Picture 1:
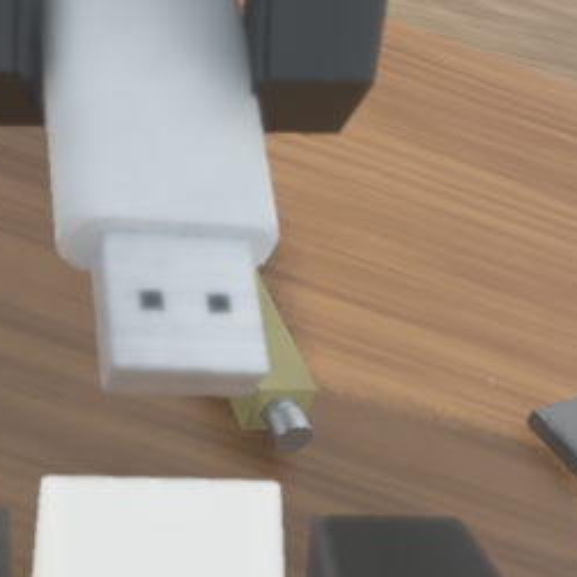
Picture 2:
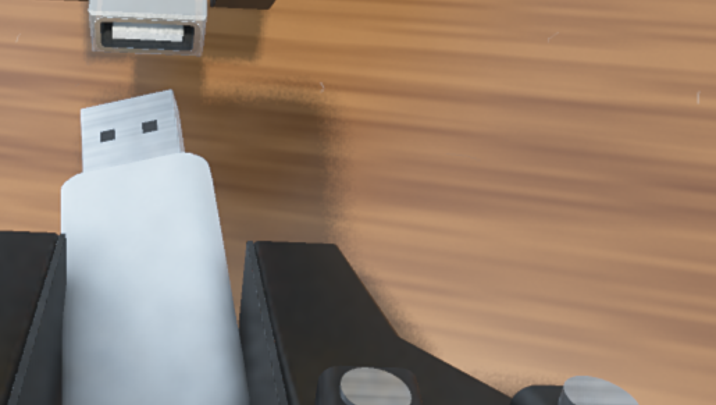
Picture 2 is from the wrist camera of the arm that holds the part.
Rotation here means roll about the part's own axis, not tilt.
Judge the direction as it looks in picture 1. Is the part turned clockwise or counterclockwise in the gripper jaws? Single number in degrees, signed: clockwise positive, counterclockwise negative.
14

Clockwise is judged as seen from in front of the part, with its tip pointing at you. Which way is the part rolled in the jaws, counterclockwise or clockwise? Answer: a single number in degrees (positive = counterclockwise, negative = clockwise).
-14

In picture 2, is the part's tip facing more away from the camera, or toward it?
away

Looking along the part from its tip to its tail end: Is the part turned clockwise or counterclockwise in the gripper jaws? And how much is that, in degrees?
14° clockwise
